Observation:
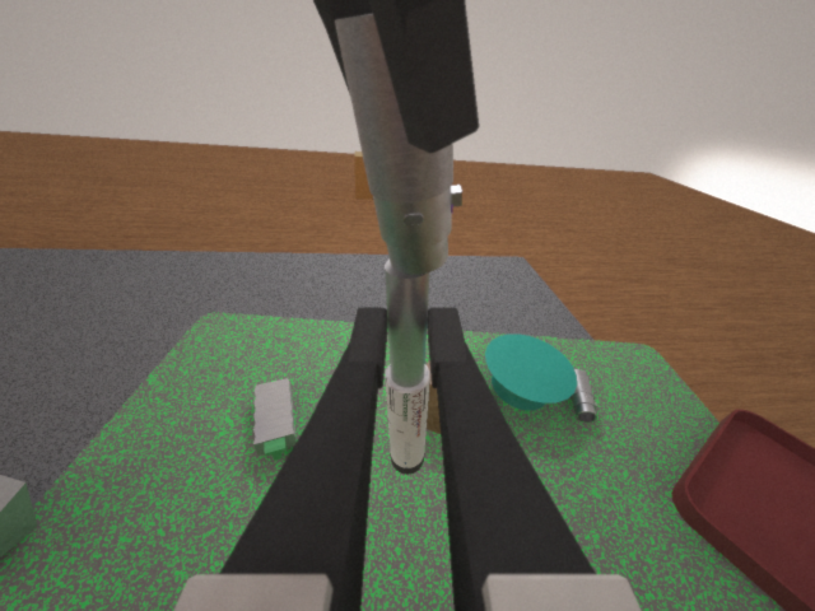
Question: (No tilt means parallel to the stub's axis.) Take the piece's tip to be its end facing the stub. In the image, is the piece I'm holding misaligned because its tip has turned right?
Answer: Yes
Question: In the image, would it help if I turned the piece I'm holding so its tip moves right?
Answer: No
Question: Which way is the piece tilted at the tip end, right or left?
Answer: Right
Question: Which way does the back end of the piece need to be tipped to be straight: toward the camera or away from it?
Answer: The back end needs to be tipped away from the camera.
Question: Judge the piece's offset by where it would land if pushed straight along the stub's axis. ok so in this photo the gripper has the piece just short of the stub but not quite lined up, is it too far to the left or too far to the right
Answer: too far to the right
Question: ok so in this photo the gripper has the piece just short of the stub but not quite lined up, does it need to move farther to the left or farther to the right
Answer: farther to the left
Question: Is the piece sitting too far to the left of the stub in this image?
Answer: No
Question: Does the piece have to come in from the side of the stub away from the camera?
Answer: Yes
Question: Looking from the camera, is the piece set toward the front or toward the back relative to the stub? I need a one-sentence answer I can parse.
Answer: It is set toward the back.
